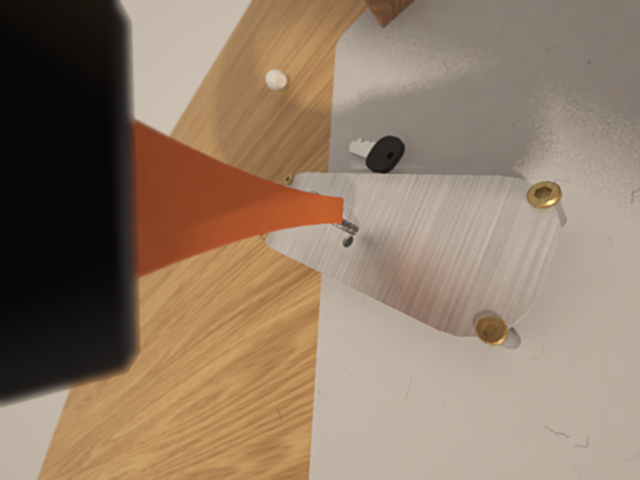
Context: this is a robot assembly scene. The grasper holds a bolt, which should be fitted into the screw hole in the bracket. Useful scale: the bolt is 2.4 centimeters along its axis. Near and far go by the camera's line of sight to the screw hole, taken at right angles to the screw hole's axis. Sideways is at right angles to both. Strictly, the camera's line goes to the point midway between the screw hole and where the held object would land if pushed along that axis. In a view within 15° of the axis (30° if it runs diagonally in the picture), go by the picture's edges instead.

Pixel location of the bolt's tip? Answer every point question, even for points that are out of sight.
(355, 231)
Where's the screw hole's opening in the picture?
(347, 241)
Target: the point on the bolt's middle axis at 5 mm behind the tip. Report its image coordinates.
(346, 226)
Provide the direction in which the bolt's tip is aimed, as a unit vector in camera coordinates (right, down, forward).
[0.74, 0.37, 0.56]
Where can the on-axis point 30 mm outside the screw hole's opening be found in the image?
(290, 208)
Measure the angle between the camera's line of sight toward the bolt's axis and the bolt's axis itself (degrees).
50
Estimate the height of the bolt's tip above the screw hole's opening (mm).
3.1
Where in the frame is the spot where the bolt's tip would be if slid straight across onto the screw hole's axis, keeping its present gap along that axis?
(342, 238)
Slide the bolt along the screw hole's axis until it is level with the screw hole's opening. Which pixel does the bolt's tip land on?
(360, 234)
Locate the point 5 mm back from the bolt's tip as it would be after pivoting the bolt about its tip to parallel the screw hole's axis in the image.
(346, 226)
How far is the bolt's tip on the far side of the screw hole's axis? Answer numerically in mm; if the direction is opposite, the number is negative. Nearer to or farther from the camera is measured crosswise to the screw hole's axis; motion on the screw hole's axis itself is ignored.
-4.0
